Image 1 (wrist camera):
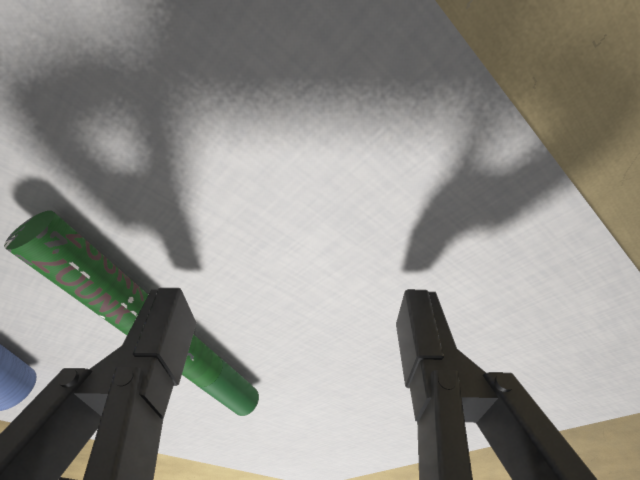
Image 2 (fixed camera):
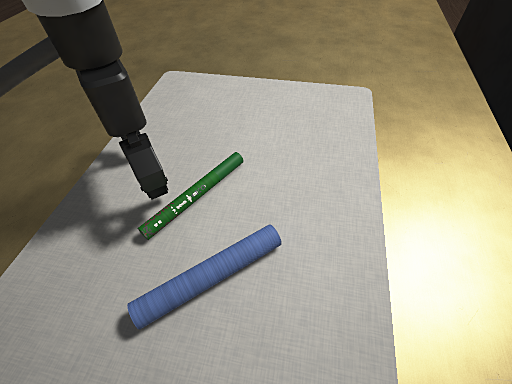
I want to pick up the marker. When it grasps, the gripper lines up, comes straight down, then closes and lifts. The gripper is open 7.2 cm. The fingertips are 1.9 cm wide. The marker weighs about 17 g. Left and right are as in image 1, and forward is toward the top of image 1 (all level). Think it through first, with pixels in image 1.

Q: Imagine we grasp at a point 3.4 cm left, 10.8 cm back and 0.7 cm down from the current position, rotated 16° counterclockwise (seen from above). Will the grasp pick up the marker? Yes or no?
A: Open fingertips: (189, 408) and (305, 396)
Their height above the table: 0.7 cm
Way in: clear.
The fingers overlap it by 0.9 cm from their tips.
Width at the pads: 1.5 cm
Once gripped, the pads press on it head-on.
Weight: about 17 g
Center of mass: (170, 341), 6.9 cm horizontally from the middle of where it's gripped
The pads can hold that.
Answer: Yes
